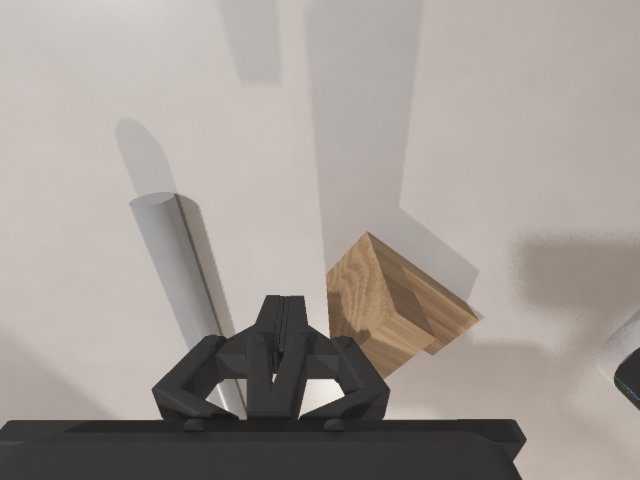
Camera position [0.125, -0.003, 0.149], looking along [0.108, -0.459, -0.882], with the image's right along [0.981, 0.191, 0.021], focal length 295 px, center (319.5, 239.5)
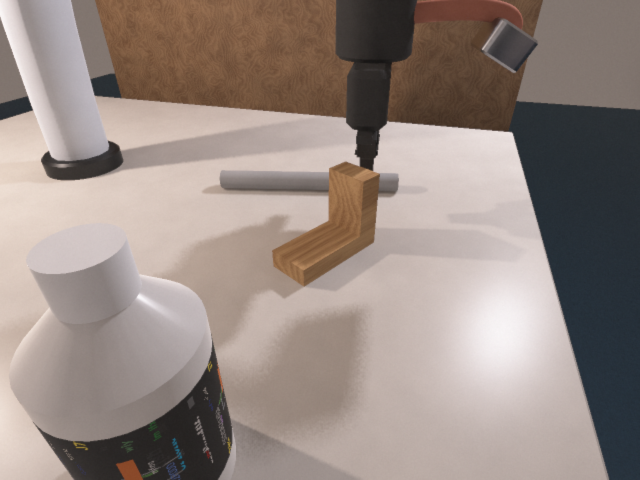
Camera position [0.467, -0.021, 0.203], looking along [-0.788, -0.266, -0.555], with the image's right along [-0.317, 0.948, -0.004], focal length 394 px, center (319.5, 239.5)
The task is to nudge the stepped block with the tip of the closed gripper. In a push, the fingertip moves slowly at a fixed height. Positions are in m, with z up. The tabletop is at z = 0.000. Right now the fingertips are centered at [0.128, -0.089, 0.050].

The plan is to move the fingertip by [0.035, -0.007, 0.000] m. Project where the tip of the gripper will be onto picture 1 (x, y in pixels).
[359, 328]

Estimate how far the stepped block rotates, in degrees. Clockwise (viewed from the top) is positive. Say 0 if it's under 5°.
0
